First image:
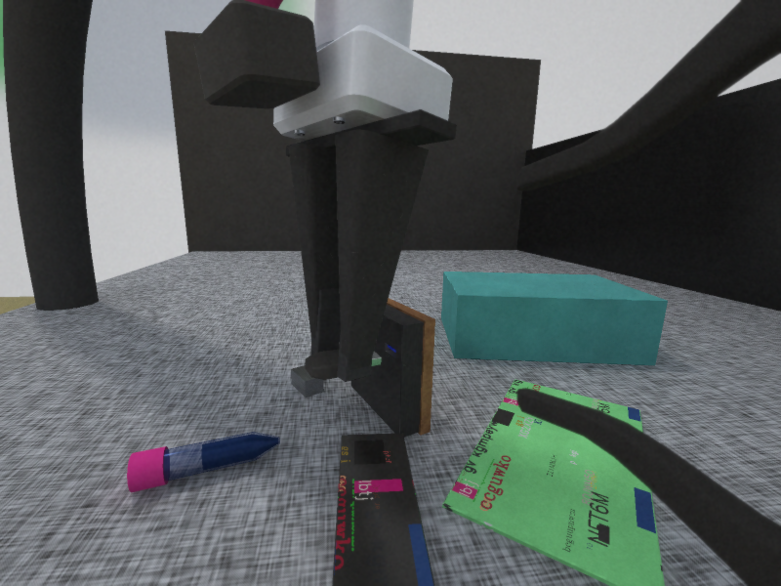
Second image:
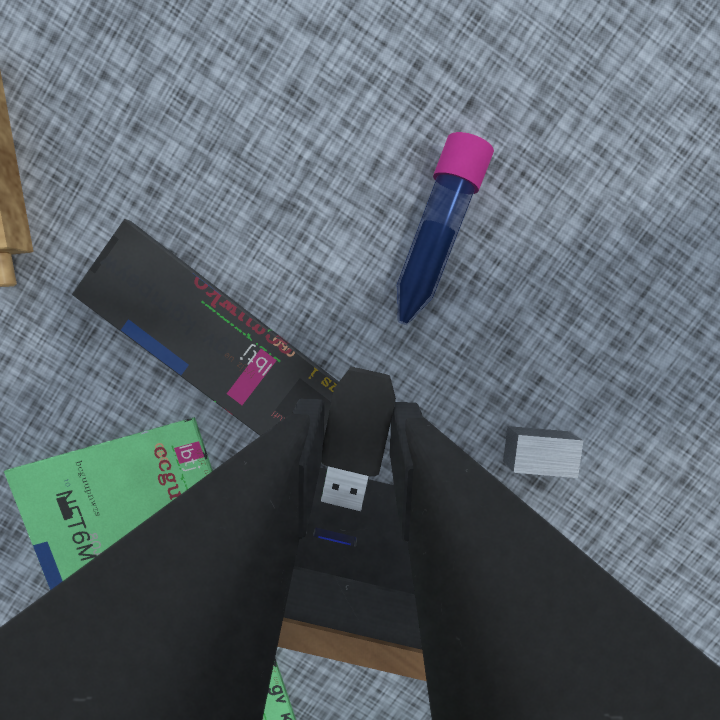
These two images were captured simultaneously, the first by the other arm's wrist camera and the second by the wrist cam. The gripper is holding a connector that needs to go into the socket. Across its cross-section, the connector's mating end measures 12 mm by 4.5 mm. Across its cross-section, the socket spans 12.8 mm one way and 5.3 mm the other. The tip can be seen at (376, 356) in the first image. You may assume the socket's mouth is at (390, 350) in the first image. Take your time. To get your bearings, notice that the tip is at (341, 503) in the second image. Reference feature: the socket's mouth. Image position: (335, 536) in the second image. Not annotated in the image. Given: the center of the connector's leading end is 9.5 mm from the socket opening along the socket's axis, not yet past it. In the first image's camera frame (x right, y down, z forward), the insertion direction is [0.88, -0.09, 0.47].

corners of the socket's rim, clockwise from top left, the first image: (385, 342), (396, 349), (395, 358), (385, 350)
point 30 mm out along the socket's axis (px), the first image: (342, 359)
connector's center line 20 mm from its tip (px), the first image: (344, 361)
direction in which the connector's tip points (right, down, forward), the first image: [0.86, -0.05, 0.51]
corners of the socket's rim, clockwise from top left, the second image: (314, 527), (356, 537), (356, 546), (312, 536)
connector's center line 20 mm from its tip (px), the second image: (355, 439)
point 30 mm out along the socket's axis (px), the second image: (360, 439)
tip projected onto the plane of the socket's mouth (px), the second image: (334, 533)
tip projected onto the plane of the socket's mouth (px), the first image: (390, 353)
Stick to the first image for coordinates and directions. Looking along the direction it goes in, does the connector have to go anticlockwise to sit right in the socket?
Yes
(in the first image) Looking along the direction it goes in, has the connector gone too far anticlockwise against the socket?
No
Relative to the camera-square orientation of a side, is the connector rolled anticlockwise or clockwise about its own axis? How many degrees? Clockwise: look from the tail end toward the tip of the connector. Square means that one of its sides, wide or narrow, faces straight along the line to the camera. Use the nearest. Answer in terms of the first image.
30° clockwise
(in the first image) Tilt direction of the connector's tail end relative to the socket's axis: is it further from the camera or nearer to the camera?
nearer
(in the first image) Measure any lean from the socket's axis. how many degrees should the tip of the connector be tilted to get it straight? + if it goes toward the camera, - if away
+3°
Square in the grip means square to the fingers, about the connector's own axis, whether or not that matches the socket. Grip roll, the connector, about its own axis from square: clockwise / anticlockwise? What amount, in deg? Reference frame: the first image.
6° clockwise
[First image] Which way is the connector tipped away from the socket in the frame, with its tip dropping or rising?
dropping
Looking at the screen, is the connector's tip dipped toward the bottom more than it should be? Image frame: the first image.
Yes
